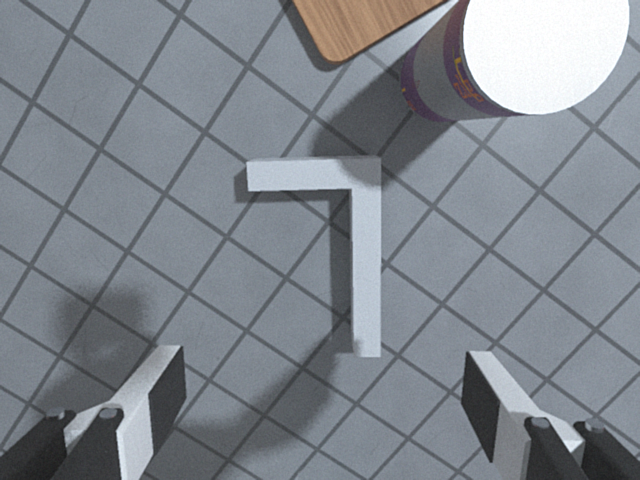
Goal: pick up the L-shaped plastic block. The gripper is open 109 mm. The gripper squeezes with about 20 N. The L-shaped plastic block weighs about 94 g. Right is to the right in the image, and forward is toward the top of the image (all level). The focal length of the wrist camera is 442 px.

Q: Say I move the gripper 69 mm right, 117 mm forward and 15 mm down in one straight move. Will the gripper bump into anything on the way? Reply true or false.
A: false

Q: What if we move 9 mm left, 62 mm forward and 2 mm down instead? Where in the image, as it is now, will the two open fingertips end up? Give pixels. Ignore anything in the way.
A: (150, 215) and (449, 220)

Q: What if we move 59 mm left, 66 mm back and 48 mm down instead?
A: (112, 435) and (315, 439)

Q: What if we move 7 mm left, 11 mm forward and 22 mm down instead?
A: (182, 322) and (432, 327)

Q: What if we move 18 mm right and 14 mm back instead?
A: (231, 404) and (504, 410)
